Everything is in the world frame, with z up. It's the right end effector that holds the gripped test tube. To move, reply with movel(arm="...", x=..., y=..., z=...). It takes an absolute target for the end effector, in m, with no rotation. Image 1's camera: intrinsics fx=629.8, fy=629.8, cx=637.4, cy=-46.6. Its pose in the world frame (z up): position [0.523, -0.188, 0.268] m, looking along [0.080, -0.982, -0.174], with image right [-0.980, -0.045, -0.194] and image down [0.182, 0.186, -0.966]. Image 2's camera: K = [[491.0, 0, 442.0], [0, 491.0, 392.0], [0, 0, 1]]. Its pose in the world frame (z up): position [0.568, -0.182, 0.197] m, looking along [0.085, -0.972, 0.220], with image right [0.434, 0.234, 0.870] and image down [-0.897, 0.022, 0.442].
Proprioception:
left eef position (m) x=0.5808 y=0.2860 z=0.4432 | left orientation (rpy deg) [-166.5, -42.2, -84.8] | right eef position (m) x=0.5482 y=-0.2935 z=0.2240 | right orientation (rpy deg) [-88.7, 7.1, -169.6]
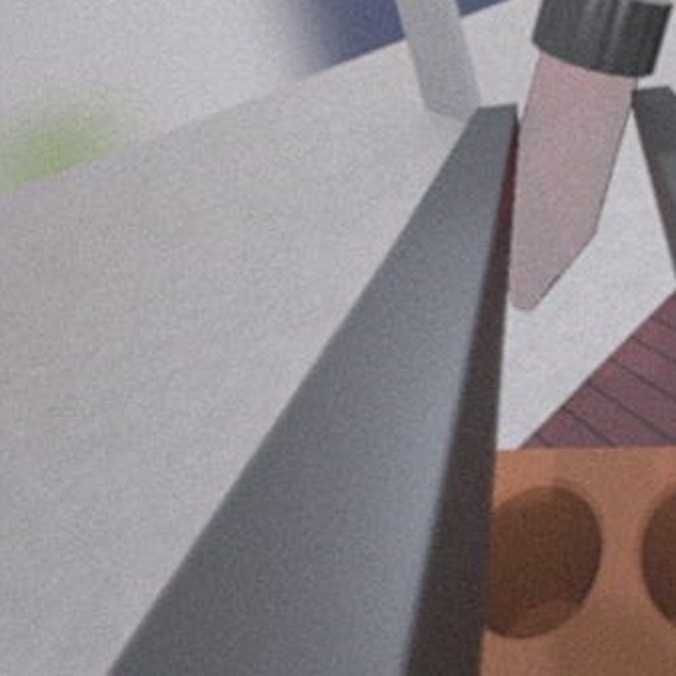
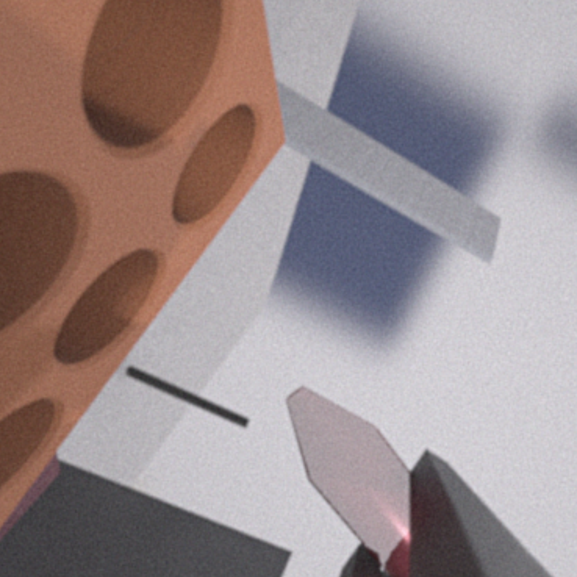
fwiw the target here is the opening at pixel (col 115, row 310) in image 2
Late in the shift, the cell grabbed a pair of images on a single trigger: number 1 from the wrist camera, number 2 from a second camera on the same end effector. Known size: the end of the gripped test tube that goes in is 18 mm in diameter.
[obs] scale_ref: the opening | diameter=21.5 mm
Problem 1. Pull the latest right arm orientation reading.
[-88.7, 7.1, -169.6]
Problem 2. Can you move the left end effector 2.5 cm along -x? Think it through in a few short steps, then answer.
Now at x=0.5808 y=0.2860 z=0.4432
Move by x=-0.0250 y=0.0000 z=0.0000
x: 0.5808 - 0.0250 = 0.5558
y: 0.2860 + 0.0000 = 0.2860
z: 0.4432 + 0.0000 = 0.4432
=> movel(arm="left", x=0.5558, y=0.2860, z=0.4432)
